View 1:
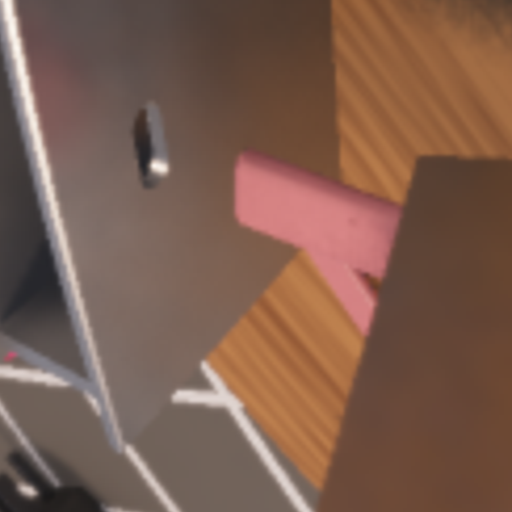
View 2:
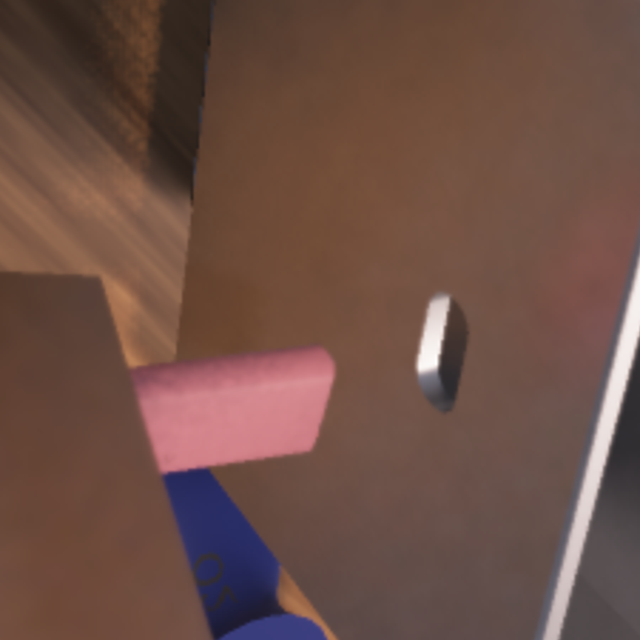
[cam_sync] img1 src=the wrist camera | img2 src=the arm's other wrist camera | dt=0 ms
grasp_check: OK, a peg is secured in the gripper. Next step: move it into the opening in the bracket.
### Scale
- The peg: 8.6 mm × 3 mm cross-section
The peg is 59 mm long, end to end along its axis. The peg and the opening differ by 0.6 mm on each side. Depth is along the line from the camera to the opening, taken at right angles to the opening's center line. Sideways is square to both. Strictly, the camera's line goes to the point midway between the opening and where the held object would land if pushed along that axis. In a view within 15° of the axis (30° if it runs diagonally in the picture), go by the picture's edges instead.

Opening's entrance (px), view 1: [150, 146]
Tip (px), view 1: [240, 183]
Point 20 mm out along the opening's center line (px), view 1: [326, 215]
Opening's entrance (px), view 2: [442, 352]
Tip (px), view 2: [318, 397]
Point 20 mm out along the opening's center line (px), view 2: [205, 420]
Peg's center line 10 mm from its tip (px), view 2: [191, 414]
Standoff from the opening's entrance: 11 mm
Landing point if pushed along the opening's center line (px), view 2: [445, 360]
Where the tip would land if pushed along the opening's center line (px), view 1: [147, 146]

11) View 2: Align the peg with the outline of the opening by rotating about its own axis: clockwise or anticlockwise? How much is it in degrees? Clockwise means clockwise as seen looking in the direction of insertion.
Anticlockwise, 2°

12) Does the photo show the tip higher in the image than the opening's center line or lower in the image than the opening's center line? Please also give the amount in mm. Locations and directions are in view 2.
Lower, 1 mm

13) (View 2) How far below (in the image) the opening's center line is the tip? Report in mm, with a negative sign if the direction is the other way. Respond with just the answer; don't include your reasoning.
1

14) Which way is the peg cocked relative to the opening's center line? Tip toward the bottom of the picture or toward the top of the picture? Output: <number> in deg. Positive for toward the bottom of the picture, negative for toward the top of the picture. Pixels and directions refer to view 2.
7

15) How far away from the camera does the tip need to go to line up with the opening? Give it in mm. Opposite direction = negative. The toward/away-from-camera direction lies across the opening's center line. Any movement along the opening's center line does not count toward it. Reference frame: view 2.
0

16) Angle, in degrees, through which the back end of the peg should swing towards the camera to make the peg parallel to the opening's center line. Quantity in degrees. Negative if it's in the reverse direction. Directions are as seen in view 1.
7

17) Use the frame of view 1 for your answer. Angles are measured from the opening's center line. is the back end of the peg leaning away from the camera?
yes
